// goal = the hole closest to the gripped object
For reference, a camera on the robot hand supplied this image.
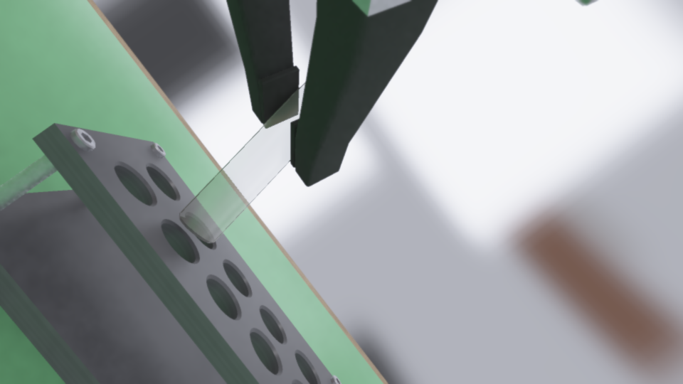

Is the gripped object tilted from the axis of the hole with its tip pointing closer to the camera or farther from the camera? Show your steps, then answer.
If it were straight, the gripped object would be seen about 72° from end-on
It's seen about 78° from end-on
Its back end leans 78 - 72 = 6° farther from the camera, so its tip points closer to the camera
So: Closer

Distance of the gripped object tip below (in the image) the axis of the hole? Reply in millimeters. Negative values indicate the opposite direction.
-0.4

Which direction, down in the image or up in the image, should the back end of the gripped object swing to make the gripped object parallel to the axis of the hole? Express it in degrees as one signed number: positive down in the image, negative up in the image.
11

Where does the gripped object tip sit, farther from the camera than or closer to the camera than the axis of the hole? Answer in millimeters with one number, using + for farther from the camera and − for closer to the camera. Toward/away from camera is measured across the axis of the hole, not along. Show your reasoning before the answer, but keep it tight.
Tip at (195, 229), hole at (181, 241)
Gap along the axis ≈ 3.7 mm
Pushed straight in, it lands at (186, 236)
Its miss has a component of 7.1 px farther from the camera
Scale that way ≈ 1.12 px/mm
Offset = 7.1 / 1.12 = 6.3 mm
So: 6.3
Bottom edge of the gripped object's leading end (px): (210, 242)
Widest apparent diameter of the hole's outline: 50 px
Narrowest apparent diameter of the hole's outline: 18 px
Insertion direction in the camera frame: [-0.81, 0.59, -0.03]
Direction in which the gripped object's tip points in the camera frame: [-0.67, 0.74, -0.09]
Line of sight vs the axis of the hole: 70°
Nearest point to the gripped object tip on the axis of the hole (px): (190, 234)
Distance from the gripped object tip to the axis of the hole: 6.3 mm
